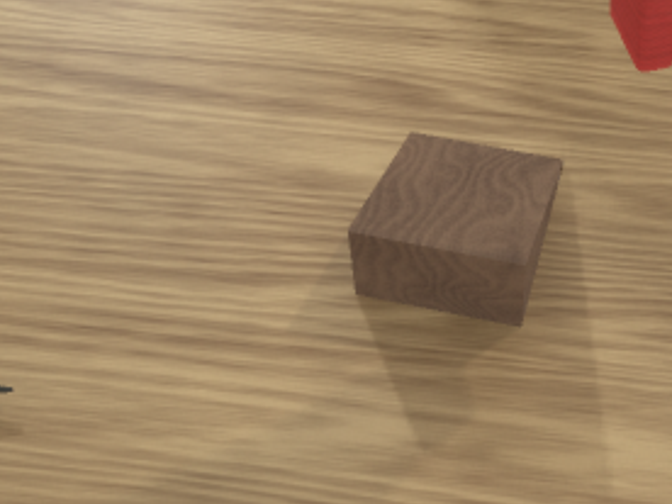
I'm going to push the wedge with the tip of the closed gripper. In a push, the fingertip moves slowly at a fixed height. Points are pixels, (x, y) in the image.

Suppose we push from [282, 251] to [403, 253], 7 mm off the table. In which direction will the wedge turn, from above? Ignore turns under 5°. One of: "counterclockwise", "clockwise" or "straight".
counterclockwise
